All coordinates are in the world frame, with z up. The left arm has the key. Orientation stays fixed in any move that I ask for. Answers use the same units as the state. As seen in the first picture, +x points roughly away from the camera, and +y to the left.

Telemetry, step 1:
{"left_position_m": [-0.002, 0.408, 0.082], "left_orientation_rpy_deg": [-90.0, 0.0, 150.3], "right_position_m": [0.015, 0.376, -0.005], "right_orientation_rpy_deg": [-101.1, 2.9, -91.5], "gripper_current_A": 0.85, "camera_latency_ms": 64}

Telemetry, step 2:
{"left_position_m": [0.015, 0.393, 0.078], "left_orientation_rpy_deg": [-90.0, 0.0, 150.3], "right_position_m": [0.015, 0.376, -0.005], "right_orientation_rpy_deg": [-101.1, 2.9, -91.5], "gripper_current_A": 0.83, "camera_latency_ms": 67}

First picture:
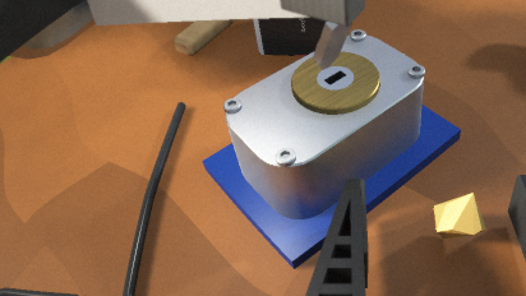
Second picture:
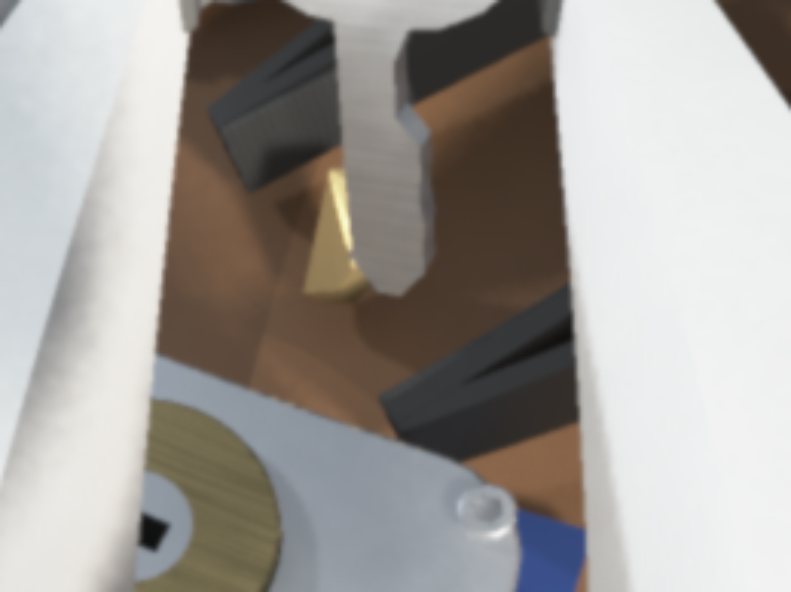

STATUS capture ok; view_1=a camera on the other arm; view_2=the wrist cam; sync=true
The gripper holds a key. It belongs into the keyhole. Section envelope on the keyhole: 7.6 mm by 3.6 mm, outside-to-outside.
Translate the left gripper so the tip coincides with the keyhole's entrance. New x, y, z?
[0.044, 0.391, 0.049]
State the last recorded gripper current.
0.83 A
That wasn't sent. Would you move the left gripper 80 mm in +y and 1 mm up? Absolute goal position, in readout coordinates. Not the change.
[0.015, 0.473, 0.079]
